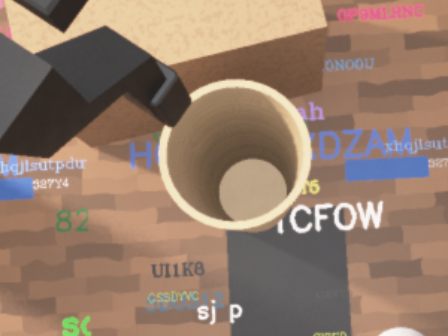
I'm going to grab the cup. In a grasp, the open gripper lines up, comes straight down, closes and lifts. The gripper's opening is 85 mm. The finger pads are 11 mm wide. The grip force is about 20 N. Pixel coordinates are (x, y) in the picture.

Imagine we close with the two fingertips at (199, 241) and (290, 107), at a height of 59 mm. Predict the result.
It's held firmly, and lifts cleanly.
